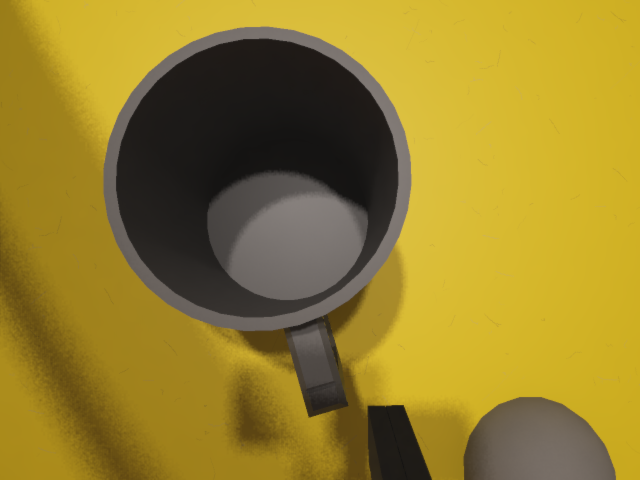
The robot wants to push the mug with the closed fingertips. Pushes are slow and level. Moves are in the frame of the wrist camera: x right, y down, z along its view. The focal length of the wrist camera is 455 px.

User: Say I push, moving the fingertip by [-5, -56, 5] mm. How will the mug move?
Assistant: It slides, and turns counterclockwise by about 20° (seen from above).

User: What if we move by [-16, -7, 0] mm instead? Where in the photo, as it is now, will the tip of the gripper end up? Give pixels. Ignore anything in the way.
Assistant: [328, 404]

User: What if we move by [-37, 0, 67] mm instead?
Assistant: [277, 365]
